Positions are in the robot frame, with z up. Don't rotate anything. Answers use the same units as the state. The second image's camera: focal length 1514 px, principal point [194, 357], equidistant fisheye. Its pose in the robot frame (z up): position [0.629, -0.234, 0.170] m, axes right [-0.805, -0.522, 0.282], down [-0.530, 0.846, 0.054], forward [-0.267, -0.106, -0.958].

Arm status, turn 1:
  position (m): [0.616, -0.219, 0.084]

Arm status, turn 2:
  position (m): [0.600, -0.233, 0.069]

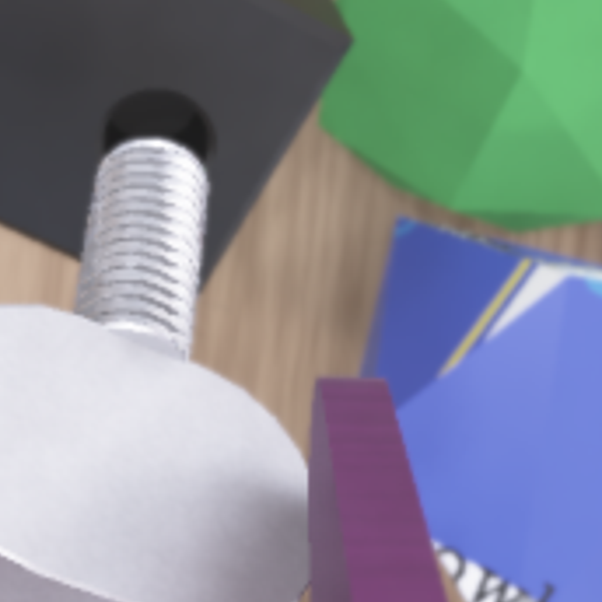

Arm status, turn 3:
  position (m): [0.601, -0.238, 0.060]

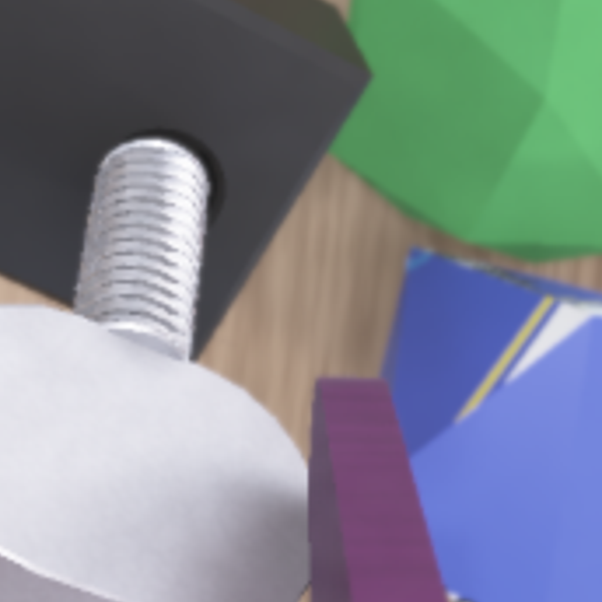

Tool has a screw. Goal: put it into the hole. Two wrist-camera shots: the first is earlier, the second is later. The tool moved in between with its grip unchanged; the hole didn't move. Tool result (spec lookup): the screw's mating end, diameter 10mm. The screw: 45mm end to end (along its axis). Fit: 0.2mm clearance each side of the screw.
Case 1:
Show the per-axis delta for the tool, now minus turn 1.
[-0.015, -0.019, -0.024]
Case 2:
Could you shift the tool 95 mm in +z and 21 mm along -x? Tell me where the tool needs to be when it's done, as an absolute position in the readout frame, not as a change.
[0.580, -0.238, 0.155]
